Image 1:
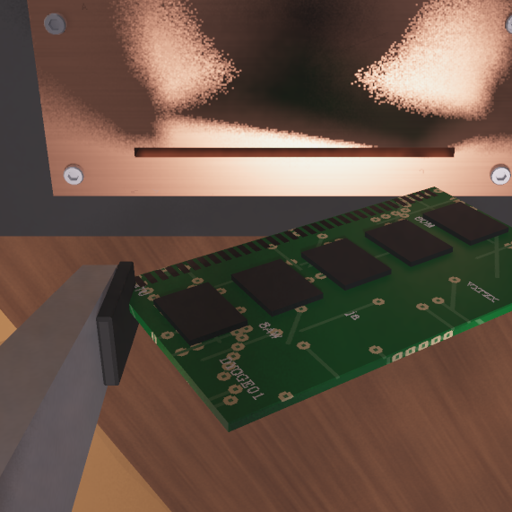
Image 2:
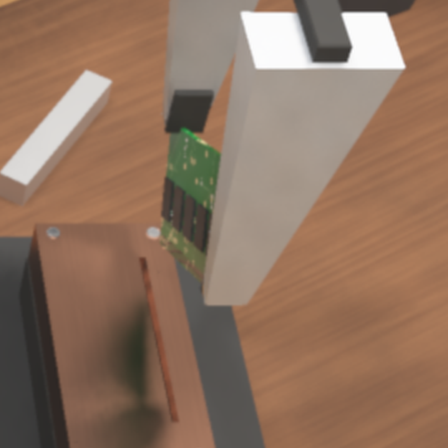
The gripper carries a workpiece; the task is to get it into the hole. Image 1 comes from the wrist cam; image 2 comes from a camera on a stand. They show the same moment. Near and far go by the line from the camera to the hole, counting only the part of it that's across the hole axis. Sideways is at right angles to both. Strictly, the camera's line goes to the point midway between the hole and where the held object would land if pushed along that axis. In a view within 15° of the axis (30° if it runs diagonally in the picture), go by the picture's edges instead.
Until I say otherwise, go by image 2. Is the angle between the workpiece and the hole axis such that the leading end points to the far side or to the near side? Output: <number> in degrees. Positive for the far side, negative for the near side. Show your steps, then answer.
If it were straight, the workpiece would be seen about 45° from end-on
It's seen about 77° from end-on
Its back end leans 77 - 45 = 32° to the far side, so its leading end points to the near side
Answer: -32
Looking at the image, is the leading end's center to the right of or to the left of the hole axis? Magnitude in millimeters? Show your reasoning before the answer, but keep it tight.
Leading end at (189, 270), hole at (158, 336)
Gap along the axis ≈ 32.4 mm
Pushed straight in, it lands at (168, 337)
Its miss has a component of 10.0 px right
Scale that way ≈ 3.13 px/mm
Offset = 10.0 / 3.13 = 3.2 mm
Answer: right, 3.2 mm
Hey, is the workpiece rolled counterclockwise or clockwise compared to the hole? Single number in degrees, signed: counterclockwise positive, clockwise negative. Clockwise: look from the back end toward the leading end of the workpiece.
0
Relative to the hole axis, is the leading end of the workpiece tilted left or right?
right
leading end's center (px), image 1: (291, 232)
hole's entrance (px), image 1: (294, 152)
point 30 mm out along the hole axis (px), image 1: (292, 211)
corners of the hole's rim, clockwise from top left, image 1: (137, 147), (451, 147), (450, 157), (138, 157)
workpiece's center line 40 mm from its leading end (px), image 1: (433, 337)
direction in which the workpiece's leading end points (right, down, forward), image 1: [-0.55, -0.34, 0.76]
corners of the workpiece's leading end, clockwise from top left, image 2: (160, 245), (165, 245), (220, 297), (215, 297)
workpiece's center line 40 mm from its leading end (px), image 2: (201, 143)
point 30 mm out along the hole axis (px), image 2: (176, 274)
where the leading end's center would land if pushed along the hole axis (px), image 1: (293, 166)
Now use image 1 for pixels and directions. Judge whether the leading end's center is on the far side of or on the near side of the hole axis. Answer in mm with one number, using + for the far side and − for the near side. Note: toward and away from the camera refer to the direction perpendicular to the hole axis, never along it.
3.3
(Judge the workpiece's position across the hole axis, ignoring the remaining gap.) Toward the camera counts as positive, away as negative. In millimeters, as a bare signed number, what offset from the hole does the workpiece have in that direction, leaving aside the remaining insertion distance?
-3.3
